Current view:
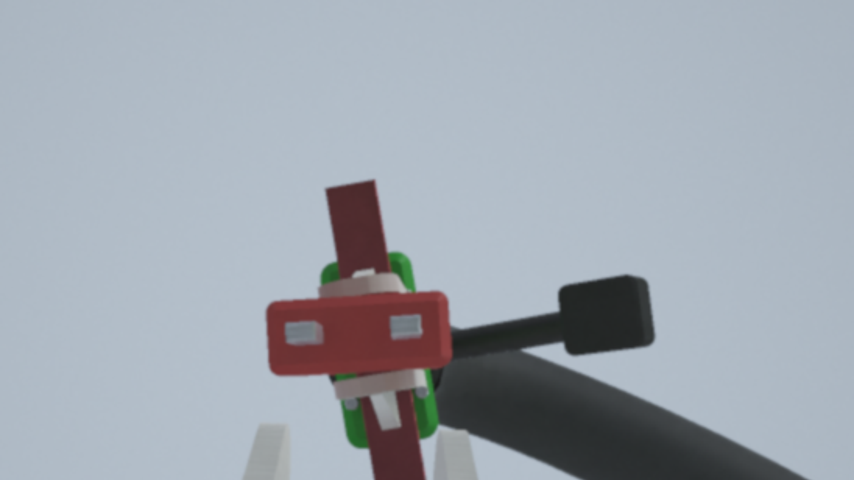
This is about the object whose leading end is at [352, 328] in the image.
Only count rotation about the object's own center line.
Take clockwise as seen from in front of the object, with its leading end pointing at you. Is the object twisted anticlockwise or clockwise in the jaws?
Clockwise
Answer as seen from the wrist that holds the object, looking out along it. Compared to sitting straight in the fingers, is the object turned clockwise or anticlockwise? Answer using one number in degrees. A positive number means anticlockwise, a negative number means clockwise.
6
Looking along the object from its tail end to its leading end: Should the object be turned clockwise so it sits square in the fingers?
Yes
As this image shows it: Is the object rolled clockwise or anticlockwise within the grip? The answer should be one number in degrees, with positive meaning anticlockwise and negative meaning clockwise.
-6
